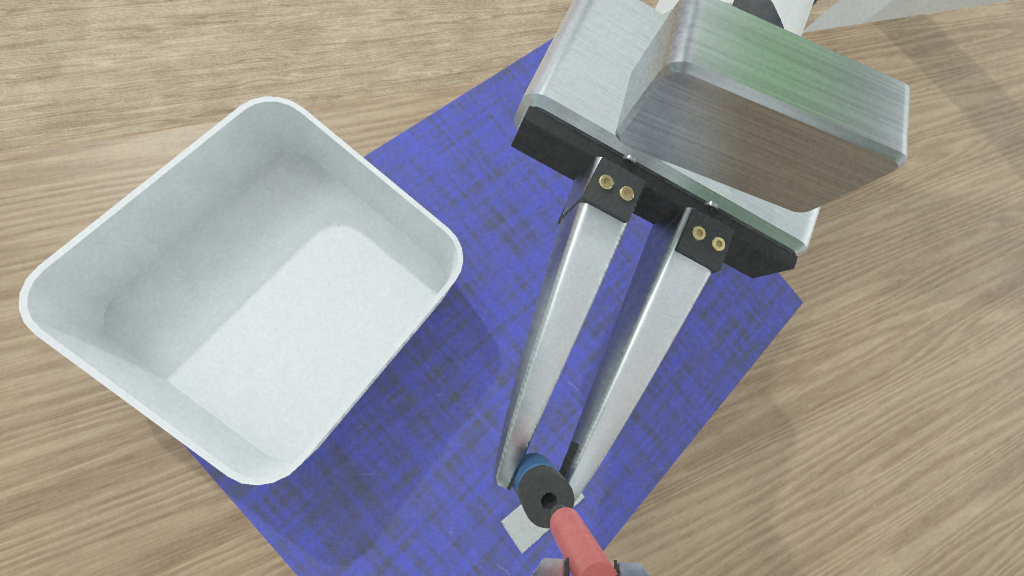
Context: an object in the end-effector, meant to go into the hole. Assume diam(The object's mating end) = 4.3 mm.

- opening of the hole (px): [549, 501]
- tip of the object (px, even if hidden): [558, 510]
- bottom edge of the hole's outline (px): [549, 509]
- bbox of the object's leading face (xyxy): [552, 504, 563, 517]
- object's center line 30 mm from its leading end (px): [592, 571]
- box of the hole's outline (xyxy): [541, 492, 557, 509]
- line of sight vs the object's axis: 26°
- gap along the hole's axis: 0.58 cm
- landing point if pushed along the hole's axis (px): [552, 502]
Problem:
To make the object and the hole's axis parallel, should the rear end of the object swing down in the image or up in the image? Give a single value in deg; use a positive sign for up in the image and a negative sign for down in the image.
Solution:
1
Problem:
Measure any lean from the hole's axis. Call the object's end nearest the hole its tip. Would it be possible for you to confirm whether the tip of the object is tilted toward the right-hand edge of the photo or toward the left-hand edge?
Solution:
It is tilted toward the right-hand edge.
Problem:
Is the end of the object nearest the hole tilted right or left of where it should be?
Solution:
right
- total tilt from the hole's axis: 2°
